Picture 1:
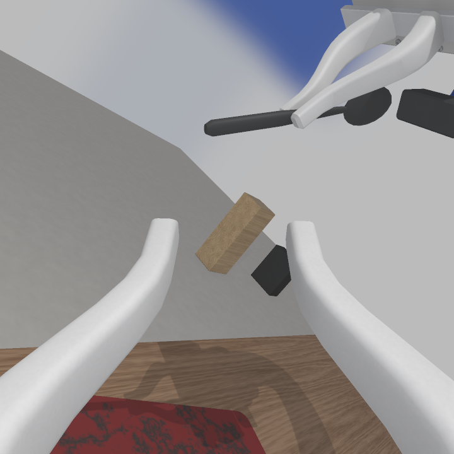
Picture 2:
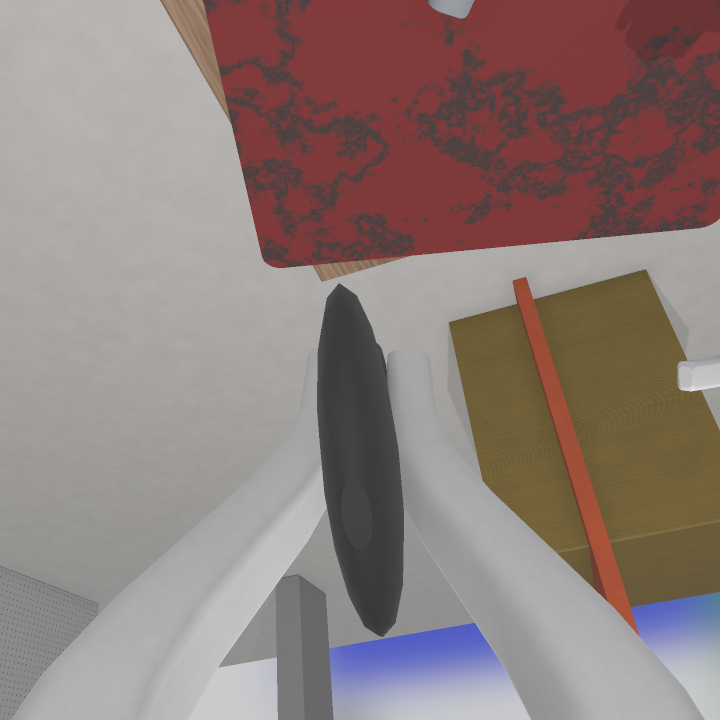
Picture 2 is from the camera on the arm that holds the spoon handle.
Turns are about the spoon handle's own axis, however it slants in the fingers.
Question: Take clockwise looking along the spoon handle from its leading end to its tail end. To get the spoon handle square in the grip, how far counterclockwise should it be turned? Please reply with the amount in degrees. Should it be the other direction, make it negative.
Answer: 9
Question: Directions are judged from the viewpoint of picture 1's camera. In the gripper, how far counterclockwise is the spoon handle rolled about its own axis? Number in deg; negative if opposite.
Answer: -9
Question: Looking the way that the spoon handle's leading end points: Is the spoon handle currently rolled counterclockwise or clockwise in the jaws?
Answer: counterclockwise
